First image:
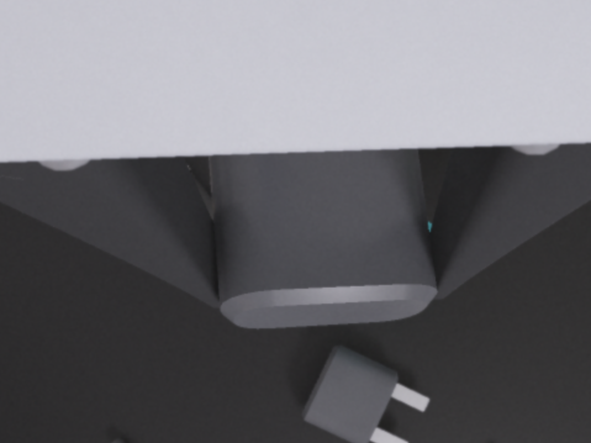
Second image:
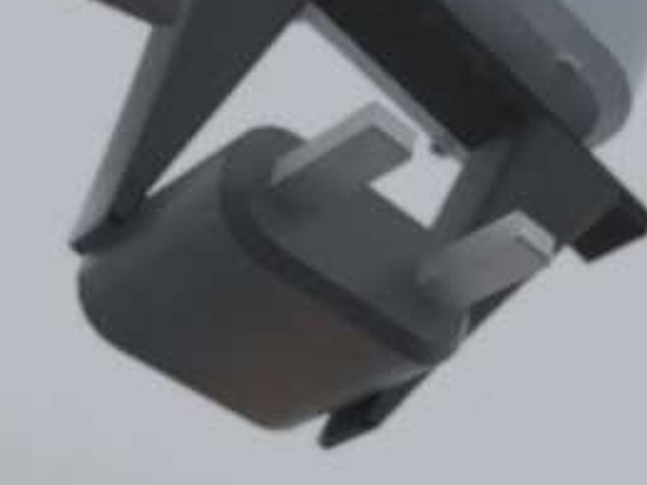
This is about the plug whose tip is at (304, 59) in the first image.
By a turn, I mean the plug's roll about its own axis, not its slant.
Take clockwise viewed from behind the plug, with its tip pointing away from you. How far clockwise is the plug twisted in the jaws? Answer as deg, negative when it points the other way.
12

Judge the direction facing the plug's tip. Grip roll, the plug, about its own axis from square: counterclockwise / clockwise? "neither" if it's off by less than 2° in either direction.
counterclockwise

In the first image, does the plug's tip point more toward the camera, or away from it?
away

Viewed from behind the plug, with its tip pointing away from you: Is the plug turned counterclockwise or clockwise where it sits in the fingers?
clockwise
